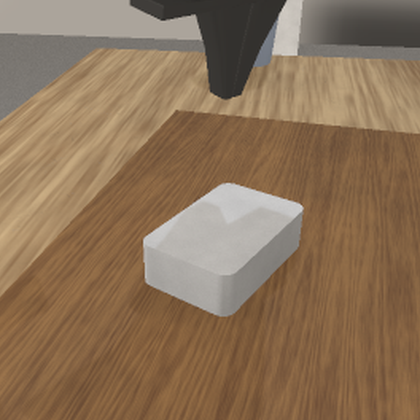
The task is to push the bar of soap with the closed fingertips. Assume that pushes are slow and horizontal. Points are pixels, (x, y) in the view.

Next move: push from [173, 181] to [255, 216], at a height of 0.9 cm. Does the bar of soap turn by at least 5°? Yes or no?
Yes
